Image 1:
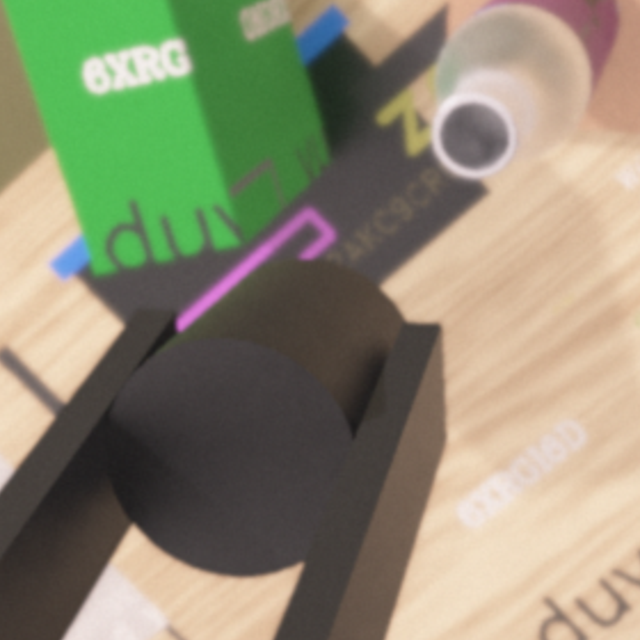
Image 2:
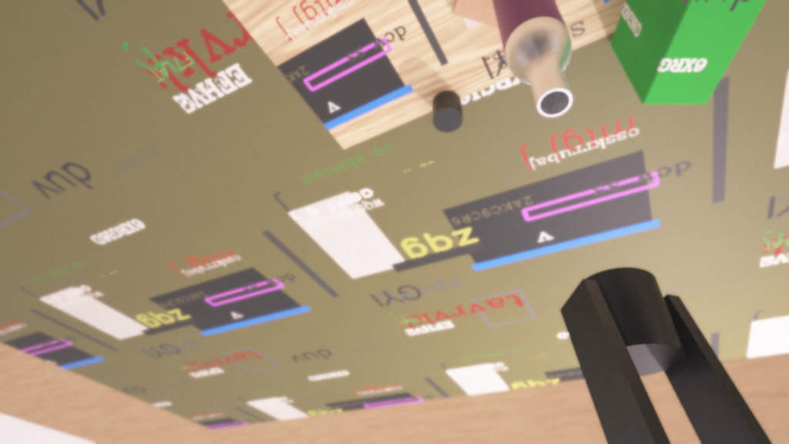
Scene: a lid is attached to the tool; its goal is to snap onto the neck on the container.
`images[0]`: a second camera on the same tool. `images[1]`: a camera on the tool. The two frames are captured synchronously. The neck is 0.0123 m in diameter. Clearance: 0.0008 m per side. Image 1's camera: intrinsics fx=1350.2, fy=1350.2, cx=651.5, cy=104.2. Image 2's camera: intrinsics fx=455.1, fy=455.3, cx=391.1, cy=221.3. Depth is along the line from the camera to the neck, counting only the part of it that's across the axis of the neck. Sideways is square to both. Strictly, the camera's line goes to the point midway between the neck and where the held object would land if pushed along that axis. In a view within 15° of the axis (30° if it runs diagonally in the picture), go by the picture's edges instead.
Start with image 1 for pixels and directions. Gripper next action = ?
It's lined up and straight, so slide it straight on.
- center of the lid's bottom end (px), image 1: (312, 360)
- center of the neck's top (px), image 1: (474, 136)
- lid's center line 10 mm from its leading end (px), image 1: (272, 409)
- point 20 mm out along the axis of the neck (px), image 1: (446, 175)
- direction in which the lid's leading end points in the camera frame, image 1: [0.07, -0.20, 0.98]
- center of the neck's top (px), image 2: (554, 103)
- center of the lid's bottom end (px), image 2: (614, 287)
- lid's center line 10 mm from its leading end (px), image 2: (626, 324)
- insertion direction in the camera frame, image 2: [0.04, -0.76, 0.65]
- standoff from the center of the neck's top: 77.4 mm
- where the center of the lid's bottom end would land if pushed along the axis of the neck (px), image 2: (554, 103)
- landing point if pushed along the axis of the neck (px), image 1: (474, 136)
